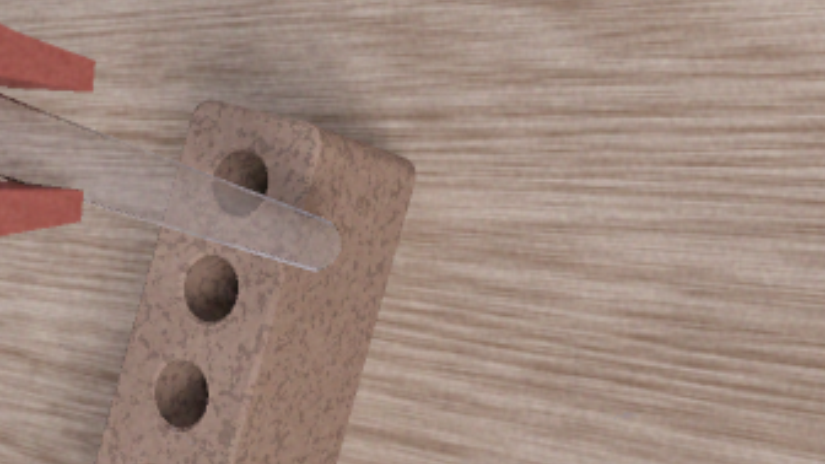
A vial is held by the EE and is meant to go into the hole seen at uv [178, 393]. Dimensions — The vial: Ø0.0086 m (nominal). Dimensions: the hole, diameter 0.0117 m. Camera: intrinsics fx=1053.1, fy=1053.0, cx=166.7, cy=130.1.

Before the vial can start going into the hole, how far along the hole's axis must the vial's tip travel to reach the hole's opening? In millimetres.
4 mm
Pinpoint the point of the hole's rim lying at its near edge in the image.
x=206, y=396
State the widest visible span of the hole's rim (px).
69 px
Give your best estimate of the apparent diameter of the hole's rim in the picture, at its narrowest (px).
53 px
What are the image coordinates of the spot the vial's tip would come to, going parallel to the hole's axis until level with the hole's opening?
x=332, y=247
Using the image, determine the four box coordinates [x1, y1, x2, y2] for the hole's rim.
[152, 359, 206, 428]
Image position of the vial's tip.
x=318, y=245
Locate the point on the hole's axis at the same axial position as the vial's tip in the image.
x=163, y=394
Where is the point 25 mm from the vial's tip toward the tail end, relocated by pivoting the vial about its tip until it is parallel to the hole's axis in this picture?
x=232, y=229
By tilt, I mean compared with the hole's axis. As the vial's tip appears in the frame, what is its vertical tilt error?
Tip tilted down
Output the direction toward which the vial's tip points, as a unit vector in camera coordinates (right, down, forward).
[0.59, 0.25, 0.77]
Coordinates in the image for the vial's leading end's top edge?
x=320, y=221
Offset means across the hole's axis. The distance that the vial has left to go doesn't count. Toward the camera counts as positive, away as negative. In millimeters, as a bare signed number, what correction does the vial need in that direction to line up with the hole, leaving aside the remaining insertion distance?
-29
